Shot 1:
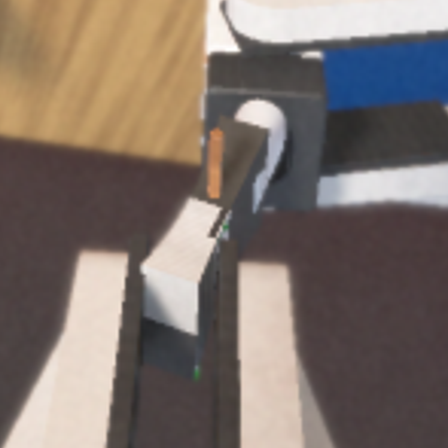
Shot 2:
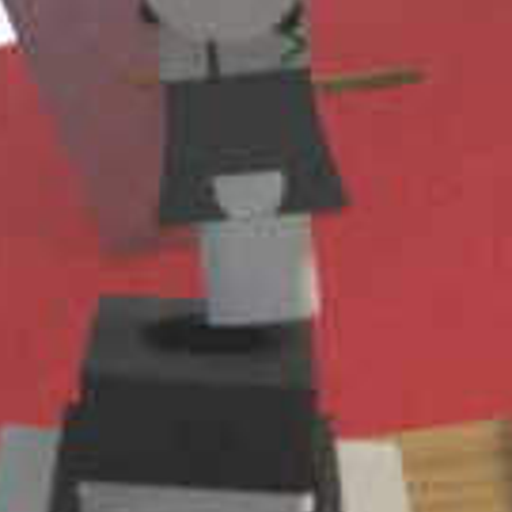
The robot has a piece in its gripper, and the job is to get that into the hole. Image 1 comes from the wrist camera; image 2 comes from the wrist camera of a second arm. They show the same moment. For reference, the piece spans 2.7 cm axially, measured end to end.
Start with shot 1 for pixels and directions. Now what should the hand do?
Tilt the piece's rear end 19° to the right and 7° toward the viewer, pivoting on its tip. Move the piece 4 mm away from the viewer. Then slide it straight in.
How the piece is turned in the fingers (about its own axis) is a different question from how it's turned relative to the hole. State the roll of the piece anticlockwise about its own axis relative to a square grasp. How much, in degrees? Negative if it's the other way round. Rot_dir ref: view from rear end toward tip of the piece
1
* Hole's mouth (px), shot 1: (262, 153)
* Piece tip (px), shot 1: (262, 126)
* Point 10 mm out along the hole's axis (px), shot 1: (265, 212)
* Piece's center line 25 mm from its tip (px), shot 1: (178, 305)
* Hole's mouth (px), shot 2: (201, 333)
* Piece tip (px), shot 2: (264, 318)
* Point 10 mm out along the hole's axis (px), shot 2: (205, 196)
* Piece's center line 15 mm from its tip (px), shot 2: (240, 104)
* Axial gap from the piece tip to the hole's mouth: 1 mm
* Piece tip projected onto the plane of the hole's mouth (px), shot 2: (263, 335)
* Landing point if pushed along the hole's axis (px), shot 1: (262, 120)
